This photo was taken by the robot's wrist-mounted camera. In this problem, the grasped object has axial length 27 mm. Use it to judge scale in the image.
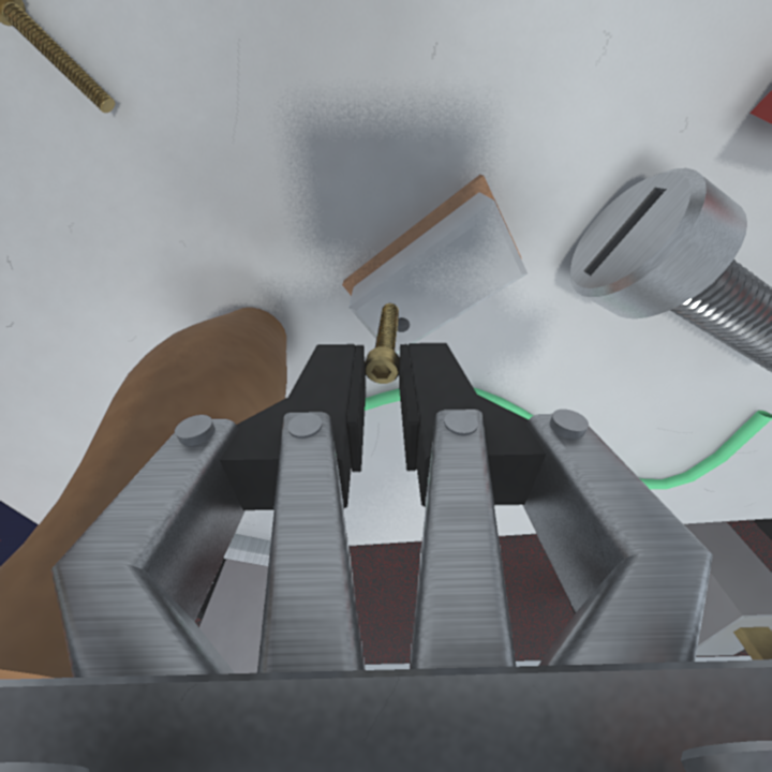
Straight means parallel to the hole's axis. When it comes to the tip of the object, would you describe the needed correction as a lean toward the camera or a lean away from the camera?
Away
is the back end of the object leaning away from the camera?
yes
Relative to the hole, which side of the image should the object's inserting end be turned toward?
Left
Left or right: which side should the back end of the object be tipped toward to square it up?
Right
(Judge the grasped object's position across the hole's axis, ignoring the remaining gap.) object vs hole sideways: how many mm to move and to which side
3.3 mm, right
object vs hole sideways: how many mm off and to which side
3.3 mm, left
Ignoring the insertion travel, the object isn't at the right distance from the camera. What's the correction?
Move it farther from the camera.
